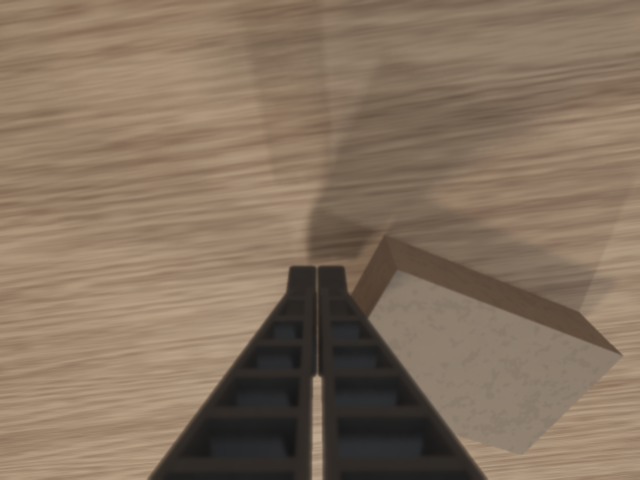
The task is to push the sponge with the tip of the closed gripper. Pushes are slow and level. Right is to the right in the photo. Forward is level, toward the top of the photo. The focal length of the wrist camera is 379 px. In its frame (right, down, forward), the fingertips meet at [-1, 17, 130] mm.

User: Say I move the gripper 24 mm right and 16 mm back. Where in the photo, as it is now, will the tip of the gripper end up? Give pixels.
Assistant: [383, 325]

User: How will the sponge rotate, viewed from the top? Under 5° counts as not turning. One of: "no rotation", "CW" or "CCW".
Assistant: no rotation

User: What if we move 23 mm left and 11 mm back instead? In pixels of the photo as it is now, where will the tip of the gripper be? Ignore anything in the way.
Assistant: [251, 314]
